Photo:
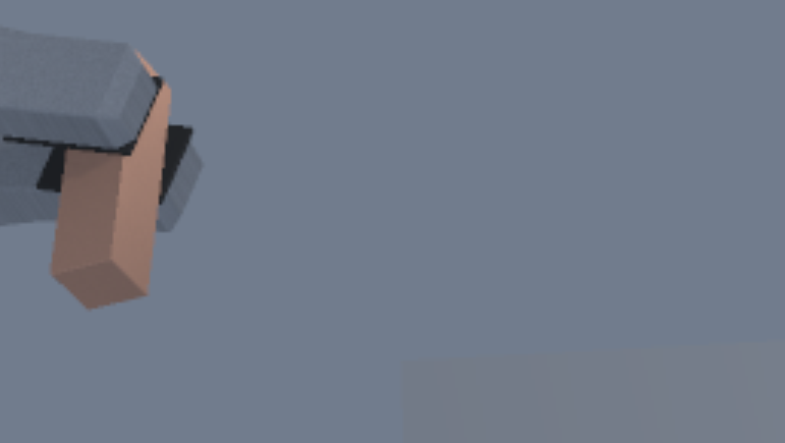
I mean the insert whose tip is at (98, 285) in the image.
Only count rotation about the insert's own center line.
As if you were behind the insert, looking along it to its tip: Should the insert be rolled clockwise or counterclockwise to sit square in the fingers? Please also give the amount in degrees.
Counterclockwise, 10°
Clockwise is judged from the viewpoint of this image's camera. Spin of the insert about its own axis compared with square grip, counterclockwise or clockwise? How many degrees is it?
Counterclockwise, 10°
